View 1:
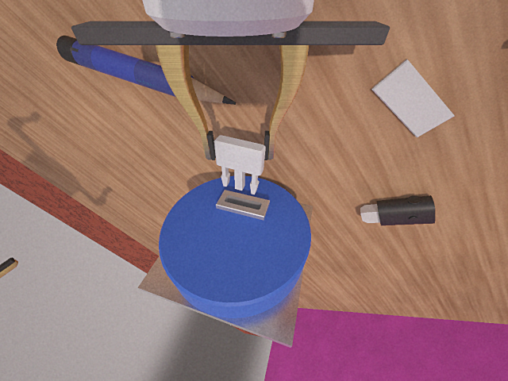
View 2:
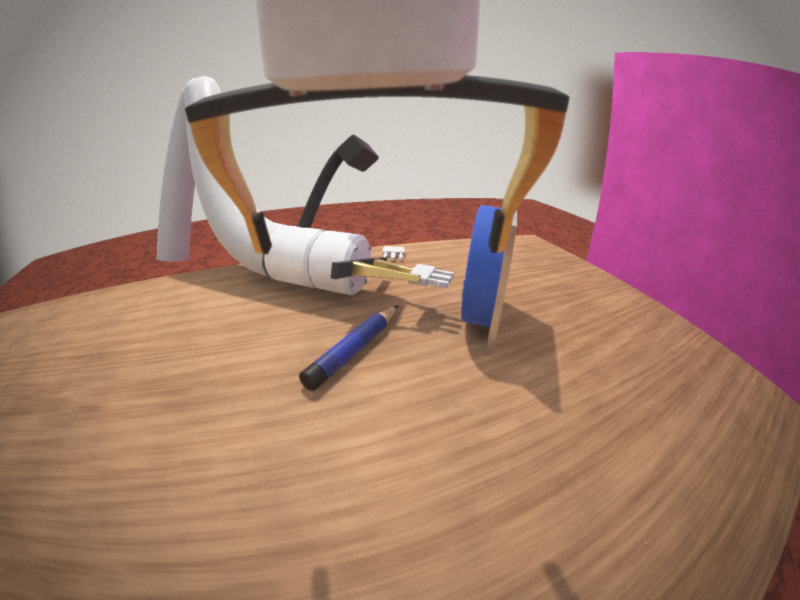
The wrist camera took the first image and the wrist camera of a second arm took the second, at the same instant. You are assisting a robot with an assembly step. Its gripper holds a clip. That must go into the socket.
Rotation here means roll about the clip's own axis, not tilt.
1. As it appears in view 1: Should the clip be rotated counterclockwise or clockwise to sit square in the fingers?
counterclockwise

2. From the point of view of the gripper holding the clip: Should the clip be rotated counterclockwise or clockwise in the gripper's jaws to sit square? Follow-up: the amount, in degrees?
counterclockwise, 19°

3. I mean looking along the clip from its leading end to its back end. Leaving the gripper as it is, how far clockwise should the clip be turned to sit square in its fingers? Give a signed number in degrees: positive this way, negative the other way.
19

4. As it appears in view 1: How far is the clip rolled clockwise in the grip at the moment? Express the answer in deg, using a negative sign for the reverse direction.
19

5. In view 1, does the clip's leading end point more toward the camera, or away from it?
away
